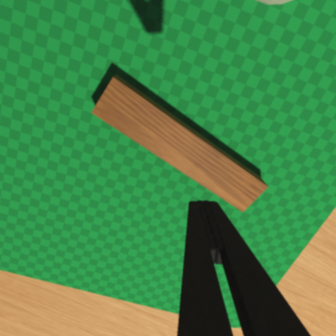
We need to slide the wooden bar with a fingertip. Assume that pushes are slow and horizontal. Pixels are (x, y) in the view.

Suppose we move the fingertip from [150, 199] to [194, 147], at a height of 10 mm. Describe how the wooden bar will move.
It slides, and turns counterclockwise by about 20° (seen from above).
